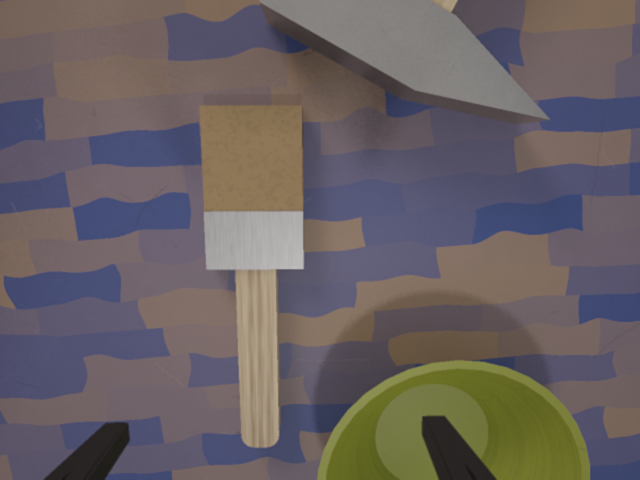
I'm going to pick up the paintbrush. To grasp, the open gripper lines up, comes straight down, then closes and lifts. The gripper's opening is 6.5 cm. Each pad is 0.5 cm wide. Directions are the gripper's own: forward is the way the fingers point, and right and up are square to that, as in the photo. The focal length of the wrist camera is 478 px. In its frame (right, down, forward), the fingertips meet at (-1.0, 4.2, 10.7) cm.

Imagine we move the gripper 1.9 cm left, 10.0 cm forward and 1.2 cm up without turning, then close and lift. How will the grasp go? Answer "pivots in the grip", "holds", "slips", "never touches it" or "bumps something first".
never touches it

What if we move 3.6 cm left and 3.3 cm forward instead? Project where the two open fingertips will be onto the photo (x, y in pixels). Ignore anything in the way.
(48, 368) and (273, 364)

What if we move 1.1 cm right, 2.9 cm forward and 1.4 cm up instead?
(205, 323) and (440, 319)

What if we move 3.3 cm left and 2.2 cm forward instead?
(36, 386) and (279, 381)

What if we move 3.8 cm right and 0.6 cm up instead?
(298, 403) and (591, 397)
